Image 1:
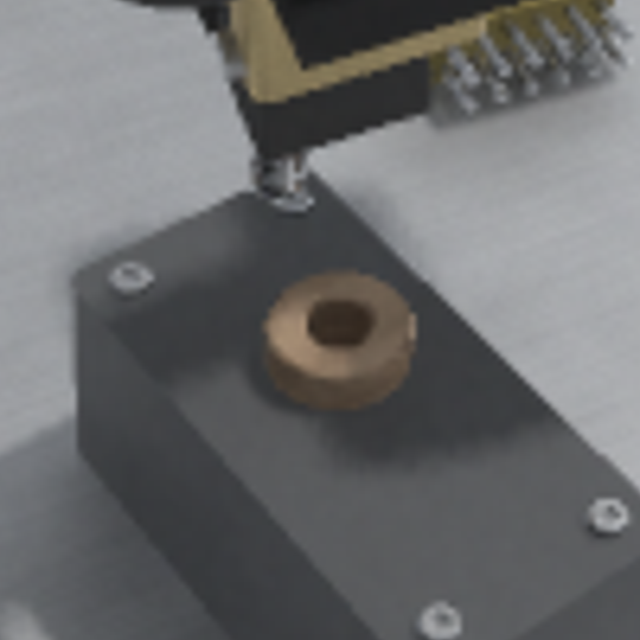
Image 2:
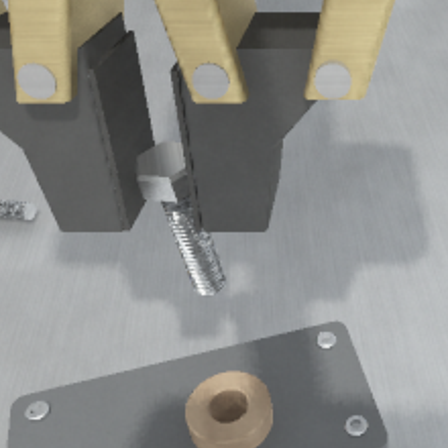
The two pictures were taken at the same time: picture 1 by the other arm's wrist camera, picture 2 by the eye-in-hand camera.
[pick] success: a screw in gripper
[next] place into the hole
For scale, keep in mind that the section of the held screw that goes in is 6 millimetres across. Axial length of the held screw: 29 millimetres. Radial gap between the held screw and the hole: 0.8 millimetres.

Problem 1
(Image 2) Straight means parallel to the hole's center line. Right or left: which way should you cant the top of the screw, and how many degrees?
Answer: Right, 5 degrees
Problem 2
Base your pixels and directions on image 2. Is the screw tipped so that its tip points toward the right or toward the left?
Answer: Its tip points toward the right.
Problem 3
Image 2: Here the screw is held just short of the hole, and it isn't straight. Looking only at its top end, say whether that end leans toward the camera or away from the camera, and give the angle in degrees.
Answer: Toward the camera, 2°
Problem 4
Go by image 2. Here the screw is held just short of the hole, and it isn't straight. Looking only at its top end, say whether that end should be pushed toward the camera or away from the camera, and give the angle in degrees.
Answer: Away from the camera, 2°
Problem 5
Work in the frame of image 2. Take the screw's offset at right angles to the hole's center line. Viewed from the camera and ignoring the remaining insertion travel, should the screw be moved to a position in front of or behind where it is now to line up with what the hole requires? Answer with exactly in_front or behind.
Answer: in_front
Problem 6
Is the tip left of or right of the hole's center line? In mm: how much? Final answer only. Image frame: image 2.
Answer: right, 1.5 mm
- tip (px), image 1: [276, 181]
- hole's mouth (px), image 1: [340, 322]
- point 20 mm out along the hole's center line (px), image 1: [346, 190]
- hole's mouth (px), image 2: [228, 404]
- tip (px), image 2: [210, 284]
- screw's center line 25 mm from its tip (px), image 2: [172, 177]
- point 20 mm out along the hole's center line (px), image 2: [212, 337]
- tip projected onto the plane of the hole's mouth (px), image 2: [228, 369]
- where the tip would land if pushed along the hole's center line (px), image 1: [271, 347]
